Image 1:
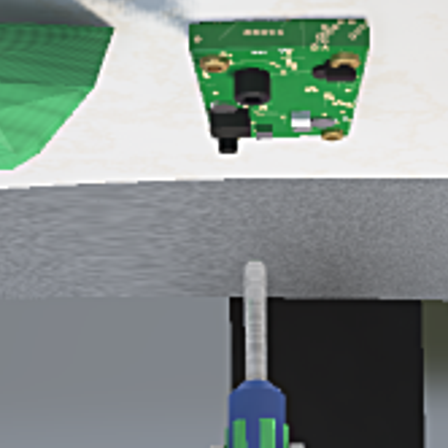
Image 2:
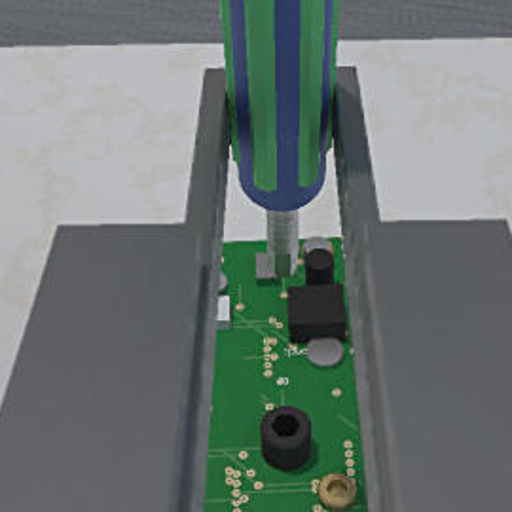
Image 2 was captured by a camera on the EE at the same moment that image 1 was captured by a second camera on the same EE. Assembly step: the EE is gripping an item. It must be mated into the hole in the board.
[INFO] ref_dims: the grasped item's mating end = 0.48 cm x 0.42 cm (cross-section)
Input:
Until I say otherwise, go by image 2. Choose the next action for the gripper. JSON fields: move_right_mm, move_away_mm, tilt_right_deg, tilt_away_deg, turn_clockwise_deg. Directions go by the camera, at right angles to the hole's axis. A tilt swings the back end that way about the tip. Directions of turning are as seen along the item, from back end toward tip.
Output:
{"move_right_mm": 0.0, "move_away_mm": -0.2, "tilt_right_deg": 0, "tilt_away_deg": 19, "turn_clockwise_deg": -2}
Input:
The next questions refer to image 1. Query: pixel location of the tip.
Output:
[254, 264]
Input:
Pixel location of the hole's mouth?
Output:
[252, 100]
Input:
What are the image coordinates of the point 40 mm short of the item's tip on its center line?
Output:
[256, 426]
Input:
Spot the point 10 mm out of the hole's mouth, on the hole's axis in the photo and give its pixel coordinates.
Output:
[252, 138]
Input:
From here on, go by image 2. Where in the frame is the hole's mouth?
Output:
[285, 425]
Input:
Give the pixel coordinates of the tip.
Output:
[282, 266]
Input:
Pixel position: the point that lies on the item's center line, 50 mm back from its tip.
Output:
[281, 112]
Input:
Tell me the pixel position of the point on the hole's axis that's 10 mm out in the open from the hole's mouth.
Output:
[285, 389]
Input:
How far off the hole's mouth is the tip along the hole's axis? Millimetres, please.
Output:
41.1 mm
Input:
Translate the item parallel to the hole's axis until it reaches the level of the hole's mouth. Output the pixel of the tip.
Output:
[285, 424]
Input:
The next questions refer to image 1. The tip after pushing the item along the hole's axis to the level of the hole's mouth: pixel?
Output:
[252, 100]
